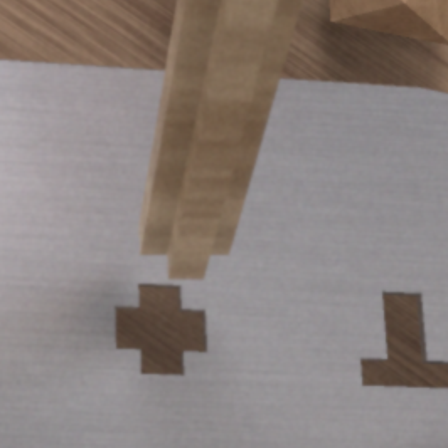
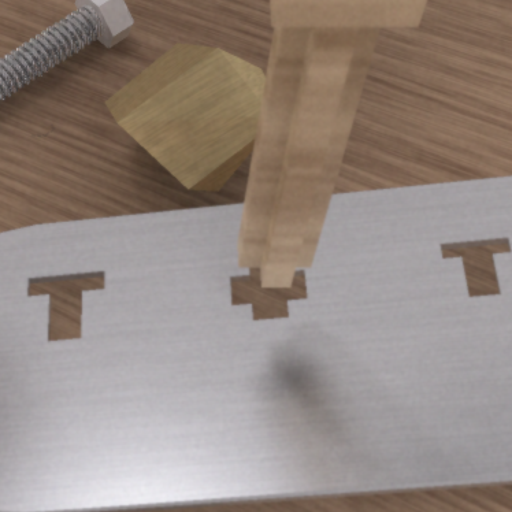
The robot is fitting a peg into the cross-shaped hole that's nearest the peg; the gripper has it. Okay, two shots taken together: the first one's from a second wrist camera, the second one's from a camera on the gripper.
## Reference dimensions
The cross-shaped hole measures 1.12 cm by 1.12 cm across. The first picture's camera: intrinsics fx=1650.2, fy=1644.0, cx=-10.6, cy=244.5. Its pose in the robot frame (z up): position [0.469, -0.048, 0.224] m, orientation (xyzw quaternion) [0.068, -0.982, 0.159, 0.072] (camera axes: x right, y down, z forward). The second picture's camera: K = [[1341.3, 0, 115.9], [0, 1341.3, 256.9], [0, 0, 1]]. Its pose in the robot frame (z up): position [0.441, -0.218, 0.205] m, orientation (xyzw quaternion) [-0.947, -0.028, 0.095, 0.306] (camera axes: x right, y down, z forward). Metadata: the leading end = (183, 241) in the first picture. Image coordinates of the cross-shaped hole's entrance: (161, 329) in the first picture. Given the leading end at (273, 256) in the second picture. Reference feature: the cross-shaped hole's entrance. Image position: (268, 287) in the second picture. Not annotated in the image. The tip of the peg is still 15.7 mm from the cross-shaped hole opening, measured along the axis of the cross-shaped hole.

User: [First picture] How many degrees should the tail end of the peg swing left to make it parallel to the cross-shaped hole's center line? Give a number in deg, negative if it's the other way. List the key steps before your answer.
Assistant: Leading end at (183, 241)
30 mm back along its center line: (216, 98)
If it were straight, that would be at (269, 145)
The difference has a component of 48.9 px left
At about 10.16 px/mm, that's 48.9 / 10.16 = 4.8 mm
Its tail end leans asin(4.8 / 30) = 9° that way, so its leading end points right
=> -9
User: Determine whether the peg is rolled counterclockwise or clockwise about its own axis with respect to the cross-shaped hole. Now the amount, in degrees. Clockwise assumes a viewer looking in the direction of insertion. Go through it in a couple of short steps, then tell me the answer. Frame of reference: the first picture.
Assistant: Across its leading end, its midline runs from (143, 241) to (222, 241)
Matched to the cross-shaped hole, that would run from (143, 242) to (222, 241)
So it's rolled about 1° clockwise
=> 1 degree clockwise
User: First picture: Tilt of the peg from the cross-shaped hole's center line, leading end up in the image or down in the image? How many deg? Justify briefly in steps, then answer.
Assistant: Leading end at (183, 241)
30 mm back along its center line: (216, 98)
If it were straight, that would be at (269, 145)
The difference has a component of 47.2 px up in the image
At about 9.76 px/mm, that's 47.2 / 9.76 = 4.8 mm
Its tail end leans asin(4.8 / 30) = 9° that way, so its leading end points down in the image
=> 9 degrees down
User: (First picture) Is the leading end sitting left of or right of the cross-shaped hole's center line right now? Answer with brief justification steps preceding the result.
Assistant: Leading end at (183, 241), cross-shaped hole at (161, 329)
Gap along the axis ≈ 15.7 mm
Pushed straight in, it lands at (147, 281)
Its miss has a component of 11.9 px left
Scale that way ≈ 8.1 px/mm
Offset = 11.9 / 8.1 = 1.5 mm
=> Left
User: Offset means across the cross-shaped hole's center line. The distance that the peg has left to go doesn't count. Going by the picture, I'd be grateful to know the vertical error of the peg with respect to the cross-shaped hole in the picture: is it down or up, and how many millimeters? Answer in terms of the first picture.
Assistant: Up, 5.9 mm
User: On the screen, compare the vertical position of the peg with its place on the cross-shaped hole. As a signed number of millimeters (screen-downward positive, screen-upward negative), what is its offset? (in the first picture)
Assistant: -5.9 mm
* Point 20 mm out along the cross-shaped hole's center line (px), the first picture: (209, 282)
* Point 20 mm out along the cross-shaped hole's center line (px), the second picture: (257, 204)
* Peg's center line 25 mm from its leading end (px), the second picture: (295, 162)
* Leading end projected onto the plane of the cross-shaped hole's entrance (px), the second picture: (281, 319)
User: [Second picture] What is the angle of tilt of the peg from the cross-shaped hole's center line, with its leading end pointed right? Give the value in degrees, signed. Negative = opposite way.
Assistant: -9
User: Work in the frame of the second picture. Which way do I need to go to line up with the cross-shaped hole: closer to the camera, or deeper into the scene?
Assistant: Deeper into the scene.
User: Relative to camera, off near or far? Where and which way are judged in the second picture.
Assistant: Near
